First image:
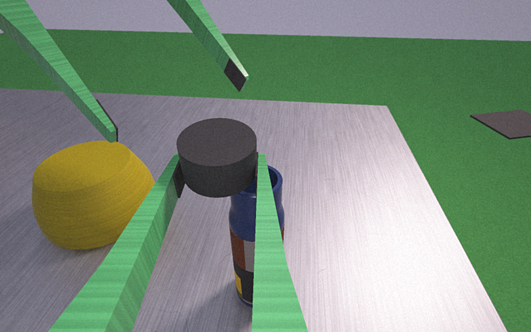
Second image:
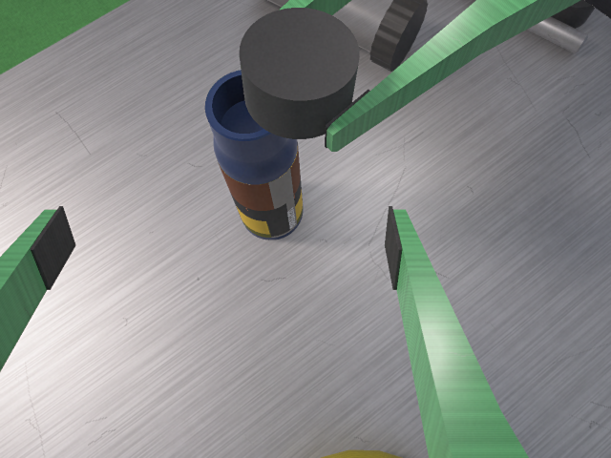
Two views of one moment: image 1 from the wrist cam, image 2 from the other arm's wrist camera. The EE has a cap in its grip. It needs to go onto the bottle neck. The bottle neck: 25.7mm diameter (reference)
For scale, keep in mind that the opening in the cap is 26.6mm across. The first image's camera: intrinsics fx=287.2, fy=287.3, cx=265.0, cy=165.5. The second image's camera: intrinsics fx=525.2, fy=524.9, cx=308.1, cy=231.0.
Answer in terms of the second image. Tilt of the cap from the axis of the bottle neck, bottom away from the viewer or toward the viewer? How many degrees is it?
5° toward
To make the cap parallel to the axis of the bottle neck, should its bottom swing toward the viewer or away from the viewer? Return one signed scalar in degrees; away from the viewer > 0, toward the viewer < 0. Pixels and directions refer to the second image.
5
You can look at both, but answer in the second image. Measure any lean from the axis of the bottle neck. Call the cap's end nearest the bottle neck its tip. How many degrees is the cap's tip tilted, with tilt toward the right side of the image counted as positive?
-4°
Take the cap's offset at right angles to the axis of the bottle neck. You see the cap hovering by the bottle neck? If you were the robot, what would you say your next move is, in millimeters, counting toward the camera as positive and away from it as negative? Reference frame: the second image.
-7.1 mm
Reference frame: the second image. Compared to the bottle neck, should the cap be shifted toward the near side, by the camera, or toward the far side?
Toward the far side, 7.1 mm.
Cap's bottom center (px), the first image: (220, 171)
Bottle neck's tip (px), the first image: (255, 178)
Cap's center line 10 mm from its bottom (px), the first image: (218, 153)
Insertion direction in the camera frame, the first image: [0.00, 0.80, 0.59]
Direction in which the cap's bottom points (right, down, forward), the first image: [-0.04, 0.74, 0.67]
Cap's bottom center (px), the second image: (298, 94)
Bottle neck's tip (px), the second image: (246, 103)
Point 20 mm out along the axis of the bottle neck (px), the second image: (236, 63)
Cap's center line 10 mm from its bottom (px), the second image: (299, 70)
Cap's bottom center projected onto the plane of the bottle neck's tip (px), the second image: (300, 115)
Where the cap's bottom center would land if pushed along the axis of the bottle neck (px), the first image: (222, 191)
